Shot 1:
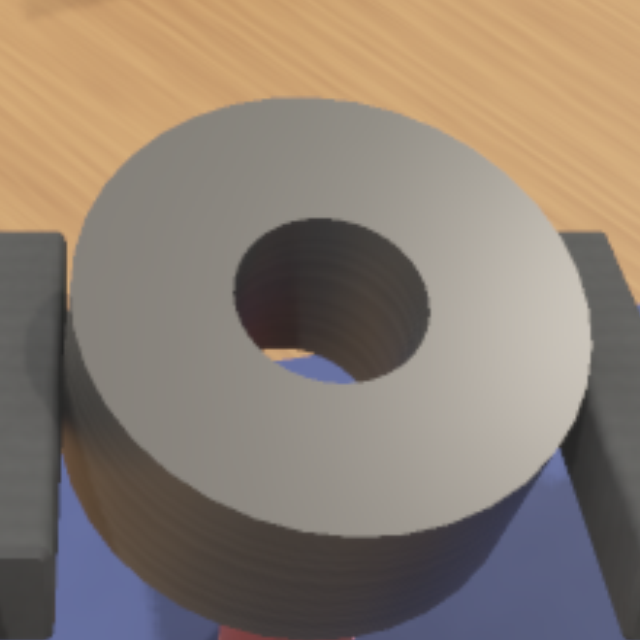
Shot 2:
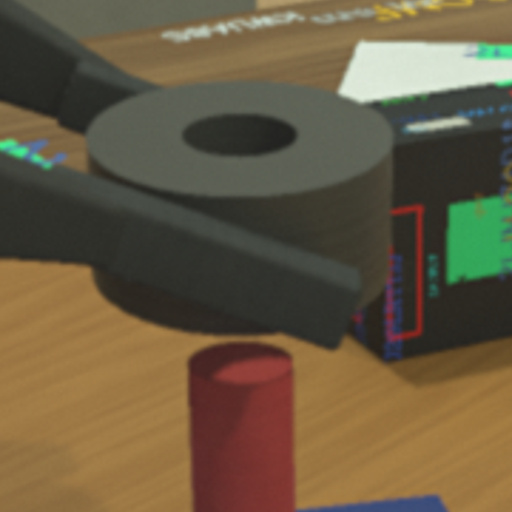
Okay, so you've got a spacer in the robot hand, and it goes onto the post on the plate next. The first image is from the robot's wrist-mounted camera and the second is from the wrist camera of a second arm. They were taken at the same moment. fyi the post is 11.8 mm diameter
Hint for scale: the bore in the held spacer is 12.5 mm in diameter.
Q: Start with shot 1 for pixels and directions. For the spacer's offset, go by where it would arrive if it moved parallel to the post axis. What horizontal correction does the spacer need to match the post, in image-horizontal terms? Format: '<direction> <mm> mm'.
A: right 3.1 mm
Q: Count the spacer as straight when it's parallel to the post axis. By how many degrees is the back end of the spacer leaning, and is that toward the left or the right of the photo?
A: 4°, toward the right.
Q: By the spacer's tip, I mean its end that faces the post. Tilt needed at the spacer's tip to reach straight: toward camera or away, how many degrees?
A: Away, 2°
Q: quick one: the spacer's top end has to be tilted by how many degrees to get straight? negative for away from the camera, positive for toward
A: +2°
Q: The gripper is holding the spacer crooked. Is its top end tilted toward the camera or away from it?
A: away
